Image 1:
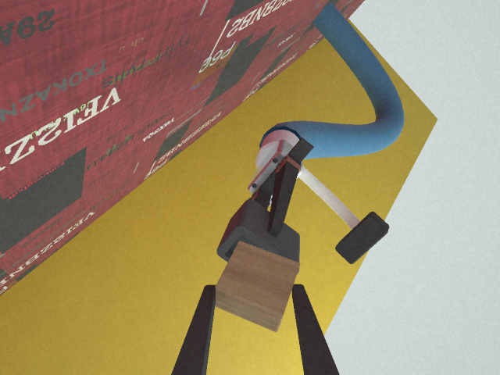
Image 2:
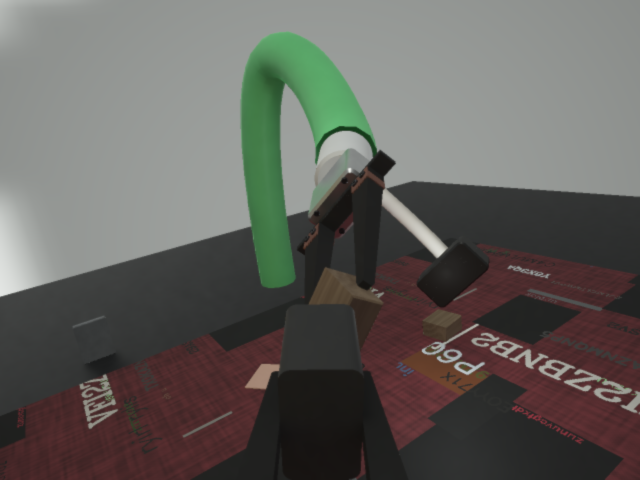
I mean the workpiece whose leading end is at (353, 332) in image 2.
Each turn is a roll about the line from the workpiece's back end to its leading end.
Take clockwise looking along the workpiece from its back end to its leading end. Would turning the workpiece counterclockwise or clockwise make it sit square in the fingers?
Counterclockwise

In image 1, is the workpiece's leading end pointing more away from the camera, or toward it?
Away

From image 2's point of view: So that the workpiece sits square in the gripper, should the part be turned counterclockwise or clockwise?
Clockwise

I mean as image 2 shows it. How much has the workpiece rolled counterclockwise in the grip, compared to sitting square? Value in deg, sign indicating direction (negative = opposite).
7
